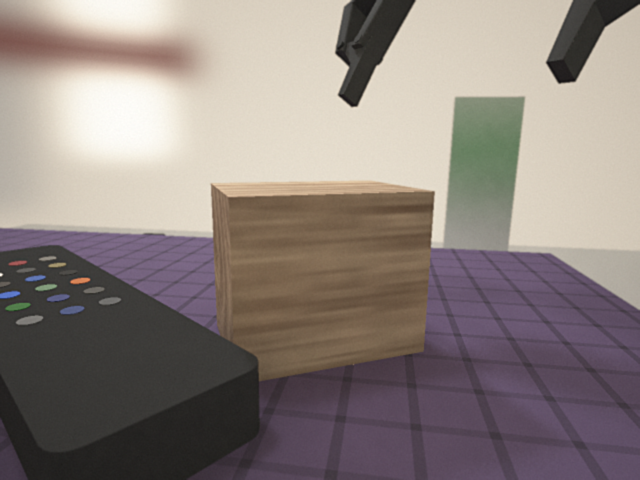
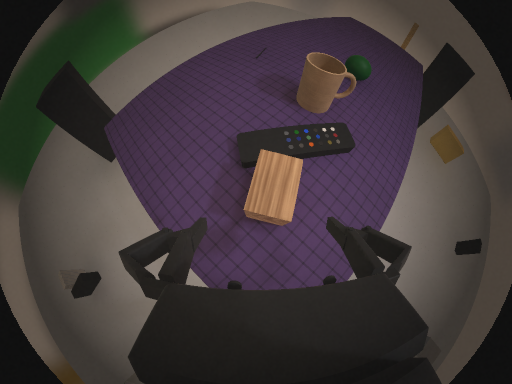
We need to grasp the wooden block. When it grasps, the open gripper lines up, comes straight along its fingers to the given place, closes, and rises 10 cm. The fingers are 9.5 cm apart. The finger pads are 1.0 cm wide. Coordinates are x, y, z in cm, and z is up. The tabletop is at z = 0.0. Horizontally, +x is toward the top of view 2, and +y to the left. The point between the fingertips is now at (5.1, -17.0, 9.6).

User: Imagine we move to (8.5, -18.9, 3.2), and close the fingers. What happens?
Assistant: It's held firmly, and lifts cleanly.
